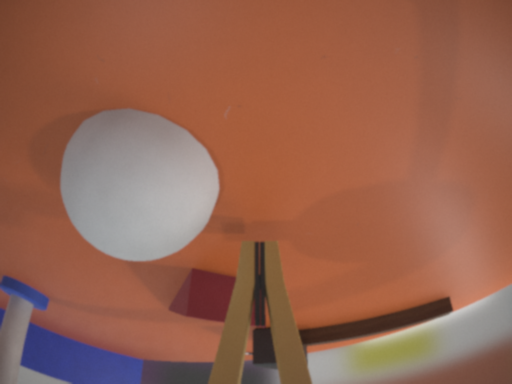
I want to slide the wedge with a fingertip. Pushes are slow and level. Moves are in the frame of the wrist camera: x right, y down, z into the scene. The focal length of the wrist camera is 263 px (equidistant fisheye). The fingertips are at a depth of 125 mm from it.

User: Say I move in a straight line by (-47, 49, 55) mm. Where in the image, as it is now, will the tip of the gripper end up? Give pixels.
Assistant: (194, 295)

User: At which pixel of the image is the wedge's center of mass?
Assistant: (212, 306)

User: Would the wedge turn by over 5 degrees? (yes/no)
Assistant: yes
